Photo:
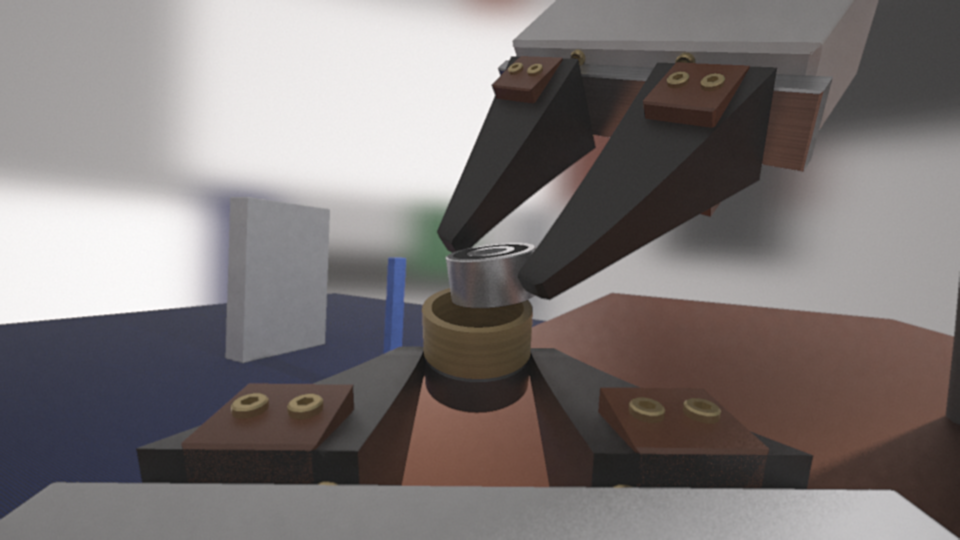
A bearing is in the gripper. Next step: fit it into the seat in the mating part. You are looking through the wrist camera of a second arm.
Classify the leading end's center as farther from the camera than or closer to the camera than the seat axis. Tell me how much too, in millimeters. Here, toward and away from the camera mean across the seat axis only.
3 mm farther
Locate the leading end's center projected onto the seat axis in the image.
(477, 297)
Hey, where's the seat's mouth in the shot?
(477, 305)
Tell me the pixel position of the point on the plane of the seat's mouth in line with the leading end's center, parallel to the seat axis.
(495, 302)
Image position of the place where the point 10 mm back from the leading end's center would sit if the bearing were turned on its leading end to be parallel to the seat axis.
(496, 259)
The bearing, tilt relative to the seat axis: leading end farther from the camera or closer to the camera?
Closer
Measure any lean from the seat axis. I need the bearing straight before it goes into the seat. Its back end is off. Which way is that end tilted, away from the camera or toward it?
Away from the camera.
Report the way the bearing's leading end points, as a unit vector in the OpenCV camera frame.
[0.12, 0.97, 0.20]
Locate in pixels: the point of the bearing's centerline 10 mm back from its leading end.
(491, 258)
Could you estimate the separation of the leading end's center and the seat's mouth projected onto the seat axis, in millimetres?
3
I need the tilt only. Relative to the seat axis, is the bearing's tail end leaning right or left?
Left
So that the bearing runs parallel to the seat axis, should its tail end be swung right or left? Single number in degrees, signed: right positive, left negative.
8
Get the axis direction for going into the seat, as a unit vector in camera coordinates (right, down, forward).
[-0.01, 0.94, 0.34]
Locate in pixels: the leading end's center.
(495, 293)
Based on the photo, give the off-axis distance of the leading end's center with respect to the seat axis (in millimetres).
5
